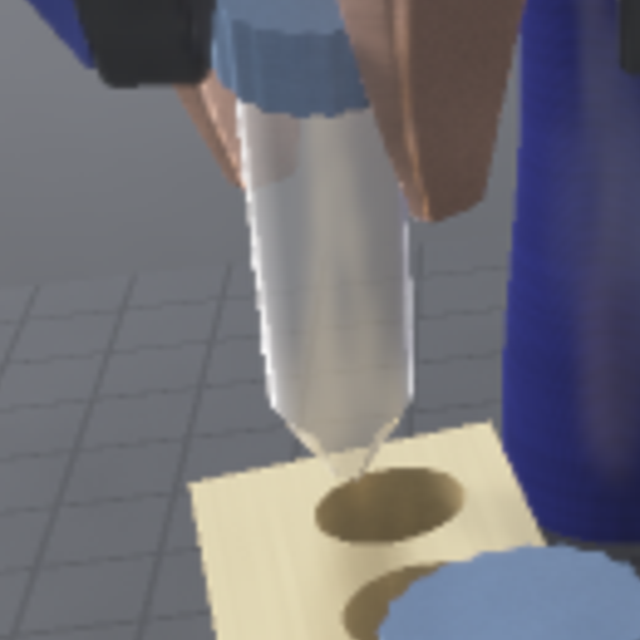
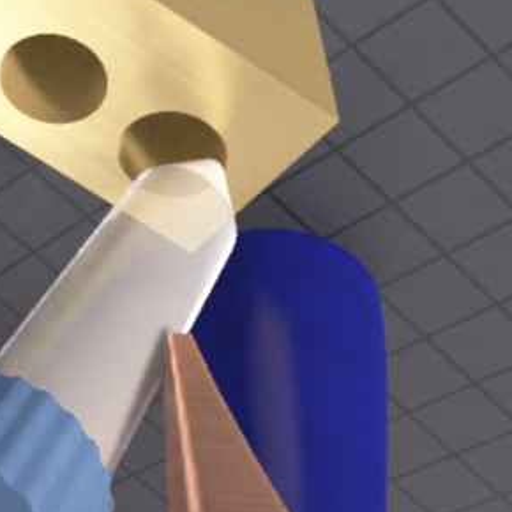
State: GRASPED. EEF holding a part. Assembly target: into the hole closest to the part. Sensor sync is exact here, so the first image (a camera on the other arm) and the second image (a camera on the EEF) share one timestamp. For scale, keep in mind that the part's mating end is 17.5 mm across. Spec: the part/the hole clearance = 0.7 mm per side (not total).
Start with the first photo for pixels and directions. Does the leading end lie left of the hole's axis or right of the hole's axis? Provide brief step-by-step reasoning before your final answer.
Leading end at (348, 467), hole at (390, 504)
Gap along the axis ≈ 3.5 mm
Pushed straight in, it lands at (352, 491)
Its miss has a component of 34.9 px left
Scale that way ≈ 8.04 px/mm
Offset = 34.9 / 8.04 = 4.3 mm
=> Left
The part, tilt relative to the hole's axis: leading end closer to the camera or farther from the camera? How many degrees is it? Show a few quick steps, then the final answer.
If it were straight, the part would be seen about 62° from end-on
It's seen about 40° from end-on
Its back end leans 62 - 40 = 22° closer to the camera, so its leading end points farther from the camera
=> Farther, 22°
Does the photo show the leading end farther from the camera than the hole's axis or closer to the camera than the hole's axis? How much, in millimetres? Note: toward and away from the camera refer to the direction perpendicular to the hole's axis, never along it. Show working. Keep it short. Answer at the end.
The first photo: leading end at (348, 467), hole at (390, 504)
The second photo: leading end at (210, 170), hole at (171, 155)
Let g be the gap along the axis, d the offset away from the first photo's camera, and s the offset to the right in the first photo
s ≈ -4.3 mm
In the first photo it looks 5.4 mm out along the axis: 0.87 g + 0.49 d = 5.4
In the second photo it looks 6.6 mm across the axis (right is positive): 0.77 d - 0.64 s = 6.6
Solving: g = 3.4 mm, d = 5.0 mm
=> Farther, 5.0 mm
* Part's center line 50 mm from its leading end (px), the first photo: (325, 176)
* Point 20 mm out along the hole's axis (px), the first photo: (367, 362)
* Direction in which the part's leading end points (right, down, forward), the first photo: [-0.07, 0.72, 0.69]
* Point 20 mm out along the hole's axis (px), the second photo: (169, 241)
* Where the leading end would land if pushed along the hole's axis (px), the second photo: (210, 157)
